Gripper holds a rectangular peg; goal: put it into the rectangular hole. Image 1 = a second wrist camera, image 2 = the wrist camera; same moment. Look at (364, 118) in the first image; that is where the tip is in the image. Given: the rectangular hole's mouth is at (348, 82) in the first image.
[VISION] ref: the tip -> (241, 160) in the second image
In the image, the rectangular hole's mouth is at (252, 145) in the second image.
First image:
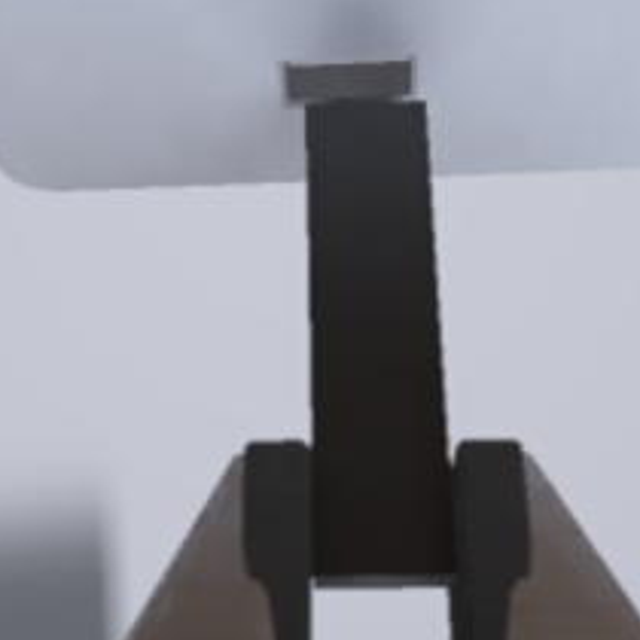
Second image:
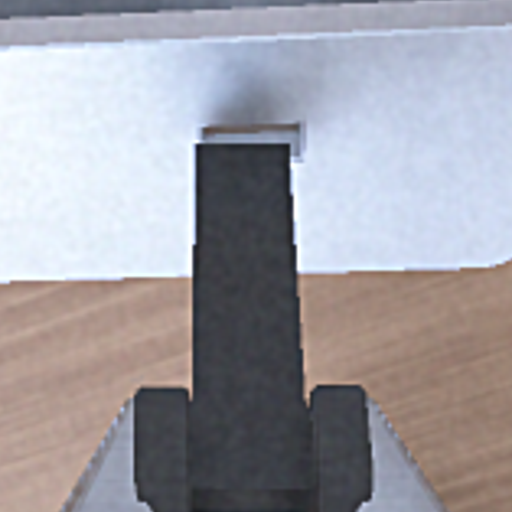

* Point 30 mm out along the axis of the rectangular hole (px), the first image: (356, 366)
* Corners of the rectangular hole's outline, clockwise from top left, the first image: (281, 63), (412, 58), (412, 99), (288, 105)
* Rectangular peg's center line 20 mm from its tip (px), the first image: (372, 309)
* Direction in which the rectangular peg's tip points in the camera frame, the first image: [-0.01, -0.88, 0.47]
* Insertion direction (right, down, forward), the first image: [-0.01, -0.85, 0.52]
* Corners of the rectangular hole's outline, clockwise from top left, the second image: (201, 129), (301, 125), (301, 160), (204, 163)
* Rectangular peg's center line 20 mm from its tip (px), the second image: (244, 295)
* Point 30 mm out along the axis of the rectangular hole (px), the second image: (260, 358)
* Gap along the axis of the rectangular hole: 3 mm
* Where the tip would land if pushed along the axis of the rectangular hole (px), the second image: (240, 138)
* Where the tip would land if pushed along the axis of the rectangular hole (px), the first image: (363, 89)
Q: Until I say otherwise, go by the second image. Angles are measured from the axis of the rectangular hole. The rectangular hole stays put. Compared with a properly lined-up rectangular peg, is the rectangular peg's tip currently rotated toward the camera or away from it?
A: The tip is rotated 3° away from the camera.
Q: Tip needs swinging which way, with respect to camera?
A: Toward the camera.
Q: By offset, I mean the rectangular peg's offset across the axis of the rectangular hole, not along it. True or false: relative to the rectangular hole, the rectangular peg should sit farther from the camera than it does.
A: True
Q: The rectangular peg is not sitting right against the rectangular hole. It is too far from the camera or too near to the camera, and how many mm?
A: Too near to the camera, by 1 mm.
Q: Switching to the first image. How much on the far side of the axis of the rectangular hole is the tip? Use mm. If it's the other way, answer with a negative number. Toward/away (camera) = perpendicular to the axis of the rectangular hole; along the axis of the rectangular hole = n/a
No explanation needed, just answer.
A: 1
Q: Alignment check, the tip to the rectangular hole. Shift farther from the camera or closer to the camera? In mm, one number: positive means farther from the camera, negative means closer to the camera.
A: -1
